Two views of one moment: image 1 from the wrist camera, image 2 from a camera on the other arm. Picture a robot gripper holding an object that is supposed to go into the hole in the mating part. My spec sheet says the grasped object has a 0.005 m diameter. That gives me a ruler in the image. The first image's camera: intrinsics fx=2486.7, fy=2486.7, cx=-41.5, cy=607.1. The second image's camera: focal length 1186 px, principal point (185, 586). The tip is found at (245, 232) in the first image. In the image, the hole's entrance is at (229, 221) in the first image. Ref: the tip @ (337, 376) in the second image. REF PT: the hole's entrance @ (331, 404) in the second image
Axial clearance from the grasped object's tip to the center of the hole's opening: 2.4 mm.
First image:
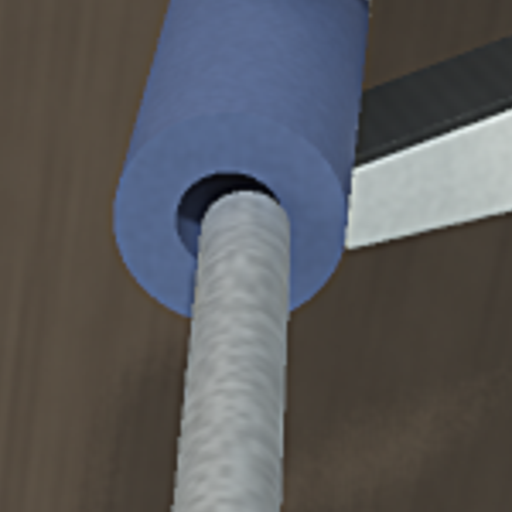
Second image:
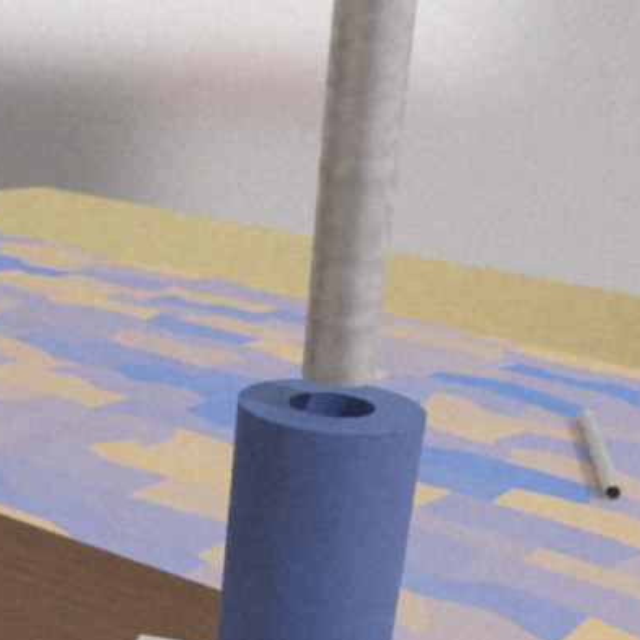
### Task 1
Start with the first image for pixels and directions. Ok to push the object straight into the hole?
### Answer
Not yet. Swing the object's rear end 3 degrees left, pivoting on its tip. Move the object 1 mm left and 1 mm away from the camera. Then guide it straight in.
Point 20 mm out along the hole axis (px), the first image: (195, 397)
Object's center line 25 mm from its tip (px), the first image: (229, 469)
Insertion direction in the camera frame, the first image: [0.17, -0.57, 0.80]
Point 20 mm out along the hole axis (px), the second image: (368, 97)
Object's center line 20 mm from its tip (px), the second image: (369, 57)
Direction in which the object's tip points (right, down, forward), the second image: [-0.04, 0.89, 0.46]
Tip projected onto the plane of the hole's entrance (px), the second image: (333, 409)
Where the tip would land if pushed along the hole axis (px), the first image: (249, 213)

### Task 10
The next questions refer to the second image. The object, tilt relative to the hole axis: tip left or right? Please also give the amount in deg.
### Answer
Right, 1 degree

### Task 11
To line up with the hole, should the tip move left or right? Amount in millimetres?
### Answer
0 mm
